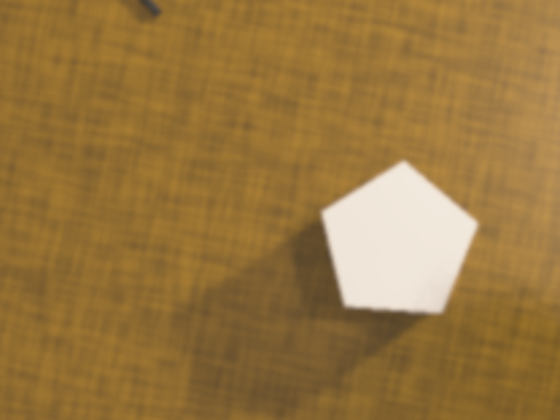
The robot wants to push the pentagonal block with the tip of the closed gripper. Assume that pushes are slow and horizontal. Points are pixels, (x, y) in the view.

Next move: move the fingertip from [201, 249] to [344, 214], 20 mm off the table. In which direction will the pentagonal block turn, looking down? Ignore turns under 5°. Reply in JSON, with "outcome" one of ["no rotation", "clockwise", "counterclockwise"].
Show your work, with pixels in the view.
In the view, it goes mostly right.
The center of mass is at [396, 244].
The push's line passes above the center of mass.
Pushing right, above the center of mass, turns it clockwise.
Answer: {"outcome": "clockwise"}
